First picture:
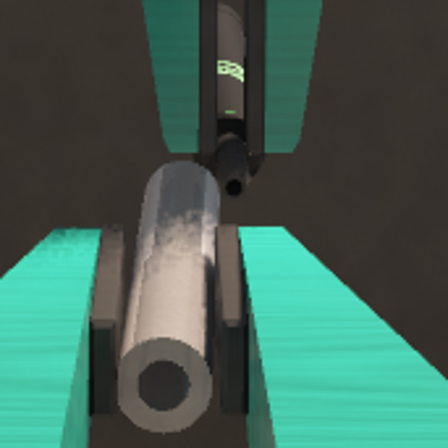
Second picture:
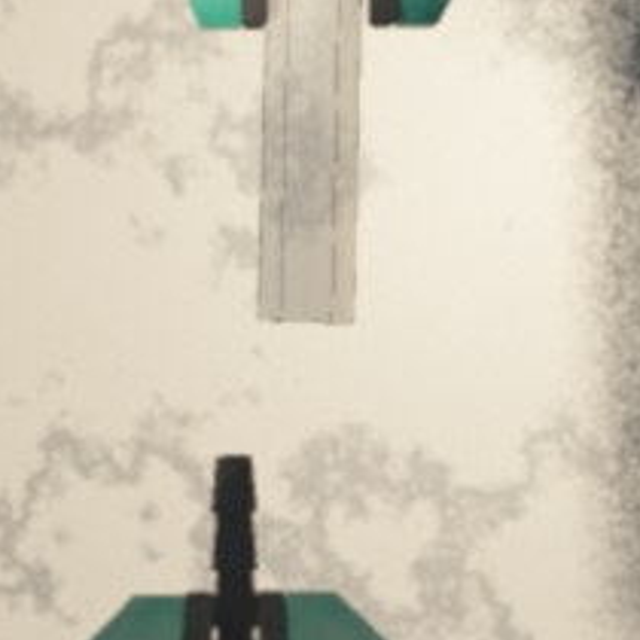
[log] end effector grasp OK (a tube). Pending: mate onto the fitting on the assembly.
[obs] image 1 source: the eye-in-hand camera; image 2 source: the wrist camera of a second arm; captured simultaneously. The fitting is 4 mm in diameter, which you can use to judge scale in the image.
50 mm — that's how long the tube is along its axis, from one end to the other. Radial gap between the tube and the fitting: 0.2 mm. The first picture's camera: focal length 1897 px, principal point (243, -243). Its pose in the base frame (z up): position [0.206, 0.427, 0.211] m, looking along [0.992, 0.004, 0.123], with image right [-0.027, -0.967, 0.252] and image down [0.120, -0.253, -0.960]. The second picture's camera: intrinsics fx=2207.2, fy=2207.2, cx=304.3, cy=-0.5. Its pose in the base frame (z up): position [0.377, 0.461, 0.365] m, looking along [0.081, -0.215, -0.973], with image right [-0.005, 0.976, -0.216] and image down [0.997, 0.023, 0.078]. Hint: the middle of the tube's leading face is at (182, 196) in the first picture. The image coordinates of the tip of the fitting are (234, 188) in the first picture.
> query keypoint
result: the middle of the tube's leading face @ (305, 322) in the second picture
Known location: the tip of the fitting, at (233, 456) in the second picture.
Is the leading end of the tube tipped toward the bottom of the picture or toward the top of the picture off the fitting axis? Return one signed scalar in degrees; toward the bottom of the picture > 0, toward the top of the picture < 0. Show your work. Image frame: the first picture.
Leading end at (182, 196)
30 mm back along its center line: (172, 298)
If it were straight, that would be at (183, 280)
The difference has a component of 17.7 px toward the bottom of the picture
At about 10.61 px/mm, that's 17.7 / 10.61 = 1.7 mm
Its tail end leans asin(1.7 / 30) = 3° that way, so its leading end points toward the top of the picture
=> -3
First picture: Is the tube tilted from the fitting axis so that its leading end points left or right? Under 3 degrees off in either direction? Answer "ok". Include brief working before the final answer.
Leading end at (182, 196)
30 mm back along its center line: (172, 298)
If it were straight, that would be at (183, 280)
The difference has a component of 11.9 px left
At about 10.65 px/mm, that's 11.9 / 10.65 = 1.1 mm
Its tail end leans asin(1.1 / 30) = 2° that way, so its leading end points right
=> ok
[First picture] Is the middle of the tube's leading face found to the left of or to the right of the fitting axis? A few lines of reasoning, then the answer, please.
Leading end at (182, 196), fitting at (234, 188)
Gap along the axis ≈ 11.2 mm
Pushed straight on, it lands at (181, 171)
Its miss has a component of 52.4 px left
Scale that way ≈ 8.64 px/mm
Offset = 52.4 / 8.64 = 6.1 mm
=> Left
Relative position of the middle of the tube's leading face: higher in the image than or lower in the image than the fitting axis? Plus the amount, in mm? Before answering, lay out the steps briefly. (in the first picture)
Leading end at (182, 196), fitting at (234, 188)
Gap along the axis ≈ 11.2 mm
Pushed straight on, it lands at (181, 171)
Its miss has a component of 17.4 px toward the top of the picture
Scale that way ≈ 8.63 px/mm
Offset = 17.4 / 8.63 = 2.0 mm
=> Higher, 2.0 mm
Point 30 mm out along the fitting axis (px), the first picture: (243, 265)
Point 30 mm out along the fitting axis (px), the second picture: (231, 97)
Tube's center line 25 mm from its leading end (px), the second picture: (313, 24)
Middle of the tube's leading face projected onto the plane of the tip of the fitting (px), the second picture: (307, 458)
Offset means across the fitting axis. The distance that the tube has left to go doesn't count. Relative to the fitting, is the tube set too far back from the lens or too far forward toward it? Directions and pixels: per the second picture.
Too far forward toward the lens, 1.9 mm.
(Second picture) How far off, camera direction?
1.9 mm too close to the camera.
